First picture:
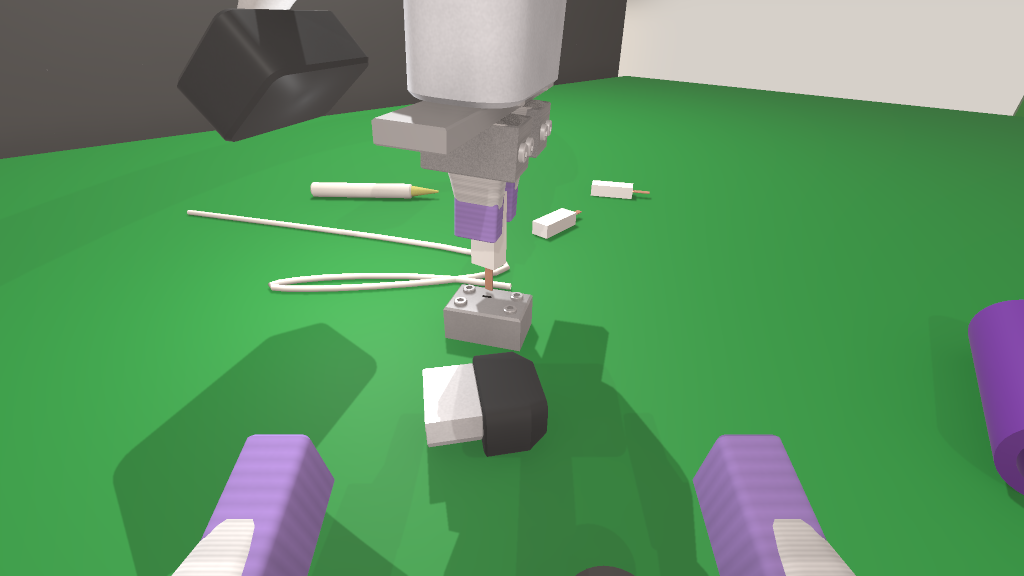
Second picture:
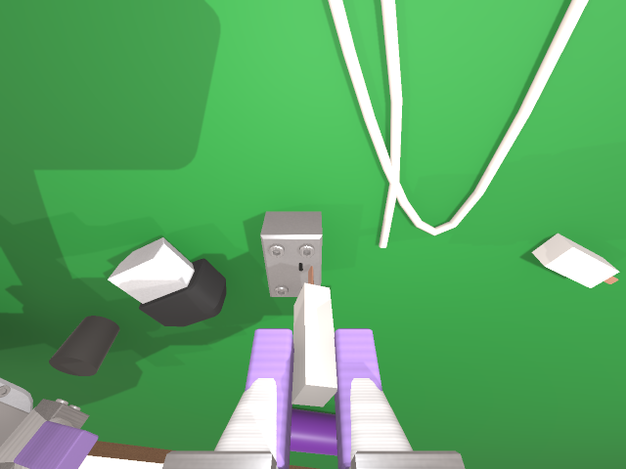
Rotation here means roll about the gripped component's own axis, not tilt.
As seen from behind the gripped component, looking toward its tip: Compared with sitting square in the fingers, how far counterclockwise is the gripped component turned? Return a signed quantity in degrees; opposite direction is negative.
-19

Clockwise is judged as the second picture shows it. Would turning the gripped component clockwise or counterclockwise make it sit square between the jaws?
Counterclockwise
